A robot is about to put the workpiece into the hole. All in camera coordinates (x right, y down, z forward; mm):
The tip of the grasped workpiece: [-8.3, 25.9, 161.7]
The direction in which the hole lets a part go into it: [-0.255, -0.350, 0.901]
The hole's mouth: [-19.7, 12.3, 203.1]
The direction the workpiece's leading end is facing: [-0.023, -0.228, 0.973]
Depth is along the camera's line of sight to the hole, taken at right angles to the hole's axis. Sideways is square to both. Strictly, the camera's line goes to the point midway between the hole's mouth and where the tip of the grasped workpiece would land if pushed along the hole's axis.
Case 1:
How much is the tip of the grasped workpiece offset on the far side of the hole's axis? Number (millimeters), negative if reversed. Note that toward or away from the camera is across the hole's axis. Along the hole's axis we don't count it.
-2.2
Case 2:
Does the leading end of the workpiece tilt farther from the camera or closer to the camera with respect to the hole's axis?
farther
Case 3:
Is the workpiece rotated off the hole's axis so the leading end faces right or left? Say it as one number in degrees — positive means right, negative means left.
10
